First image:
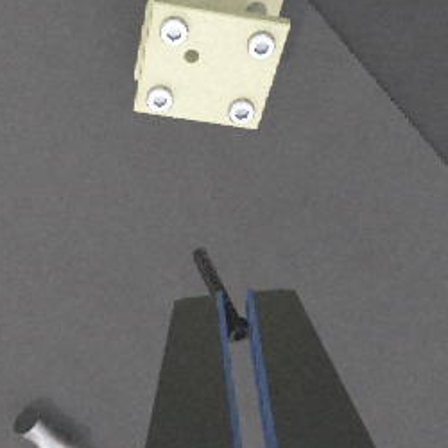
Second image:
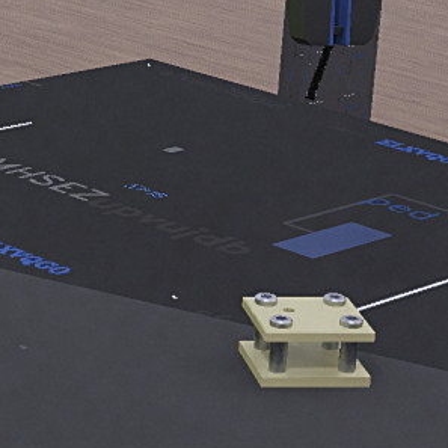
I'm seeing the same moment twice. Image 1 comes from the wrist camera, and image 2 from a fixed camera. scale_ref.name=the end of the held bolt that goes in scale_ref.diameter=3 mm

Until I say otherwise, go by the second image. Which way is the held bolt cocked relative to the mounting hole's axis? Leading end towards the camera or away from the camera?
towards
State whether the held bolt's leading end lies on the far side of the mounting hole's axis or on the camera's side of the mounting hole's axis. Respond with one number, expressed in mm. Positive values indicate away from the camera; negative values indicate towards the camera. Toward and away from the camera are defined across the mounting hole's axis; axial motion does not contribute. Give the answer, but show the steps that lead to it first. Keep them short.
The second image: leading end at (309, 99), mounting hole at (288, 310)
The first image: leading end at (198, 253), mounting hole at (191, 56)
Let g be the gap along the axis, d the offset away from the second image's camera, and s the offset to the right in the second image
s ≈ 0.4 mm
In the second image it looks 58.3 mm out along the axis: 0.94 g + 0.33 d = 58.3
In the first image it looks 35.4 mm out along the axis: 0.54 g - 0.73 d + 0.42 s = 35.4
Solving: g = 62.7 mm, d = -1.9 mm
Answer: -1.9
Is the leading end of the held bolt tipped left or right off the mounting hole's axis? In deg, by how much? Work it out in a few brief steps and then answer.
Leading end at (309, 99)
20 mm back along its center line: (334, 31)
If it were straight, that would be at (315, 29)
The difference has a component of 18.7 px right
At about 3.66 px/mm, that's 18.7 / 3.66 = 5.1 mm
Its tail end leans asin(5.1 / 20) = 15° that way, so its leading end points left
Answer: left, 15°
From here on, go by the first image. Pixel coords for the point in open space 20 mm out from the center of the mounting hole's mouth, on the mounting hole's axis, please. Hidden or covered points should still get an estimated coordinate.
(194, 108)
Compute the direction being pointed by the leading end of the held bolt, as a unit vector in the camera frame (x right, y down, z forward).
[-0.31, -0.74, 0.60]
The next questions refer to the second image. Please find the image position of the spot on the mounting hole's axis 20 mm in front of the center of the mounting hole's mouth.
(294, 243)
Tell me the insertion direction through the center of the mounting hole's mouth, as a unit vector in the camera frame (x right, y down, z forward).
[-0.06, 0.95, 0.29]
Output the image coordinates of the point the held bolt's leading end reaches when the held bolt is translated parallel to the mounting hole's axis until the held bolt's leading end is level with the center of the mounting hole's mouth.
(290, 312)
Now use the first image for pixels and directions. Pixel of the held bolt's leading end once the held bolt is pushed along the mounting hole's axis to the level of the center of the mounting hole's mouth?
(188, 63)
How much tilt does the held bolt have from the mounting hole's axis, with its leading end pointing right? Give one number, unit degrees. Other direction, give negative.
-17
